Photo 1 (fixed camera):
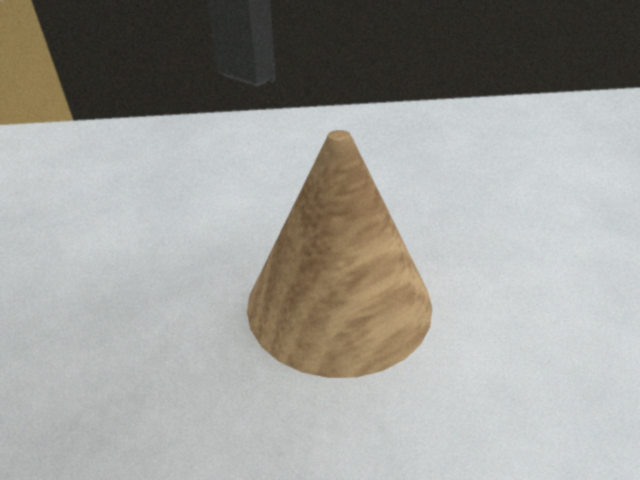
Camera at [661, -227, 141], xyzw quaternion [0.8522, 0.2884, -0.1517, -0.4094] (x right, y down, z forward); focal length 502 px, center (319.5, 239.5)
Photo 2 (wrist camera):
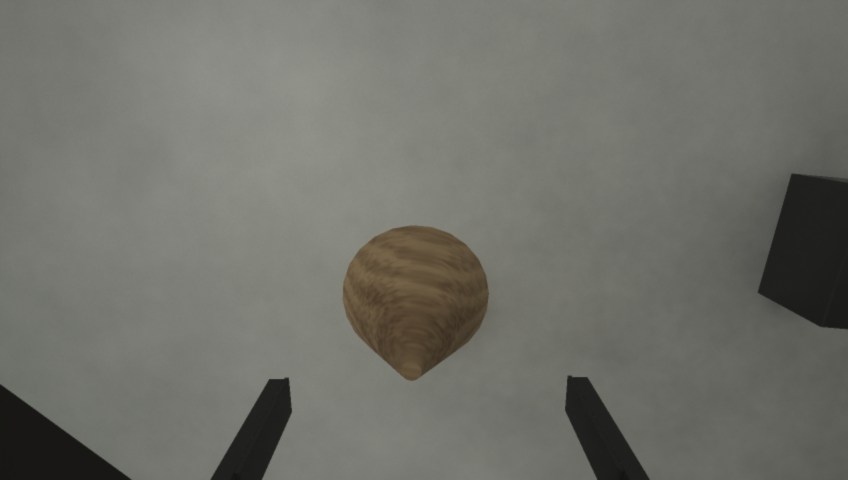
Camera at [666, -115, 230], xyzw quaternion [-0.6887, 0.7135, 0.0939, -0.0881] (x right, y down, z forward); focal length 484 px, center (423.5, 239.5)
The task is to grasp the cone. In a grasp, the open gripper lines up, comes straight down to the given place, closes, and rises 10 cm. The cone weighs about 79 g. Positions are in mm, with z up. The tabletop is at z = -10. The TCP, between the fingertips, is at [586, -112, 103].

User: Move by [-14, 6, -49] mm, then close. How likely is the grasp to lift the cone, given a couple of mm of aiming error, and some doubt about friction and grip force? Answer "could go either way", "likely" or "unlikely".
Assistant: could go either way

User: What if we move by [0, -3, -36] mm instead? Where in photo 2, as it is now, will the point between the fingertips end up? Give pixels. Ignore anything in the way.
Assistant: [435, 338]

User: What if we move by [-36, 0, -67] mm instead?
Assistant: [430, 379]
